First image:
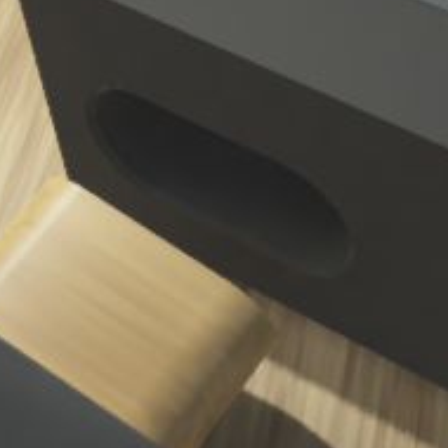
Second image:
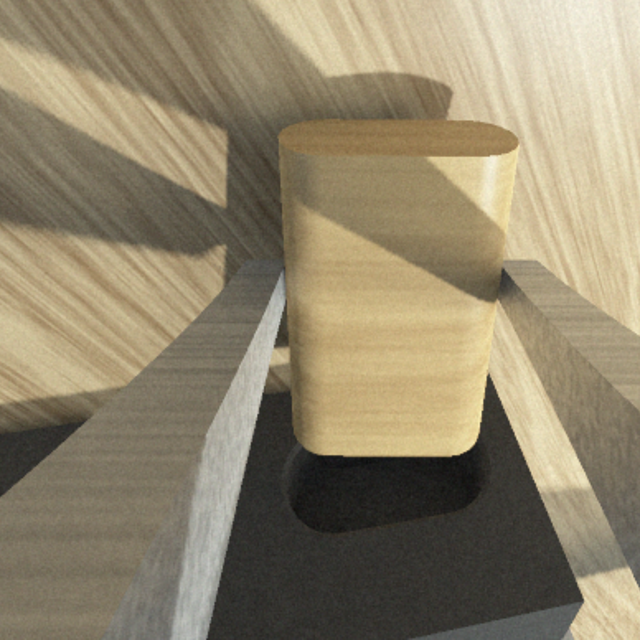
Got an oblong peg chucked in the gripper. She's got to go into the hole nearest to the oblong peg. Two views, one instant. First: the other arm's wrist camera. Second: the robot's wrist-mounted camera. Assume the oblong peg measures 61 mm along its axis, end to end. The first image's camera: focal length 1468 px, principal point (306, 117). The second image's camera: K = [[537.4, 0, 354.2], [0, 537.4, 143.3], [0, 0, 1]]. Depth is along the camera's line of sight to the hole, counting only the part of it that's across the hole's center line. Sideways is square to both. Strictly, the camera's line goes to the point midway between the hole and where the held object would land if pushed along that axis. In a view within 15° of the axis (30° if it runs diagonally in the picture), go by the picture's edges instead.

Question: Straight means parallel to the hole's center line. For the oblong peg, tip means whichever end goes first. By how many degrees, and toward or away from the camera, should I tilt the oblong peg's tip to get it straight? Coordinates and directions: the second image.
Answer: 9 degrees, away from the camera.
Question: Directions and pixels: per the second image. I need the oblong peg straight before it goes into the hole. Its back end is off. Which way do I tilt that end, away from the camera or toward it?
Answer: Toward the camera.
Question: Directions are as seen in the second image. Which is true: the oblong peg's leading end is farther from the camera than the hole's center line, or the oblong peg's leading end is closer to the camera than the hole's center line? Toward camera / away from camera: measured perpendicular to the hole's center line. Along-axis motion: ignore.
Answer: farther
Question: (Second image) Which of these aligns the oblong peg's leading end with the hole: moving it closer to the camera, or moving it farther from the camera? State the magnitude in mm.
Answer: closer, 3 mm
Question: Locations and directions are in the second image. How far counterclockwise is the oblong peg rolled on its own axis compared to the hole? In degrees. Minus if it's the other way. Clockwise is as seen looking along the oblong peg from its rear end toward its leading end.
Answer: -9
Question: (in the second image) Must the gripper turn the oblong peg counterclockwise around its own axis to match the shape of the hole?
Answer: yes
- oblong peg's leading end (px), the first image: (160, 259)
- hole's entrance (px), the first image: (213, 182)
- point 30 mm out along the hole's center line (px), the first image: (64, 348)
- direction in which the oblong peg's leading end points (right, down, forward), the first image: [0.57, -0.72, 0.41]
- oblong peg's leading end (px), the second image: (385, 421)
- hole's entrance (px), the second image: (387, 468)
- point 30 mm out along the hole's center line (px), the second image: (392, 378)
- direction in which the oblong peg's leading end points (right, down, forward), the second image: [-0.01, 0.92, 0.39]
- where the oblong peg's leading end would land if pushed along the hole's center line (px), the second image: (383, 454)
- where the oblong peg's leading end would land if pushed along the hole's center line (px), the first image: (216, 196)
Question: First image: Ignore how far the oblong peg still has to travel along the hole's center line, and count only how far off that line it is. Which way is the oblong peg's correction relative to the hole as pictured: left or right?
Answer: Left
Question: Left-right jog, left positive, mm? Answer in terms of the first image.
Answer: 1 mm
